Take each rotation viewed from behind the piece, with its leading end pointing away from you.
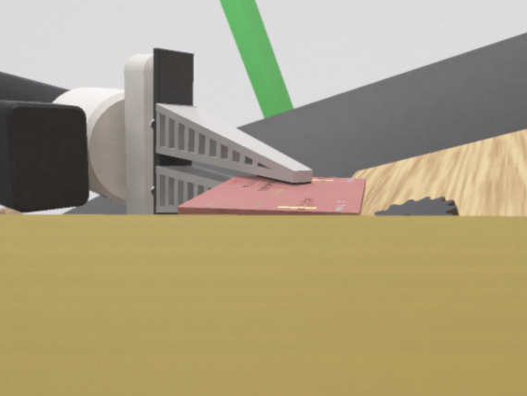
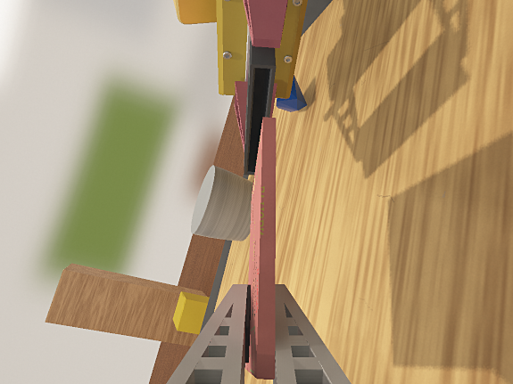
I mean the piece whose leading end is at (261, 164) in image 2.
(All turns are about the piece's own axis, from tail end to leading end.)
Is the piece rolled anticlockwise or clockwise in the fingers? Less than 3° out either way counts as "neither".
Clockwise
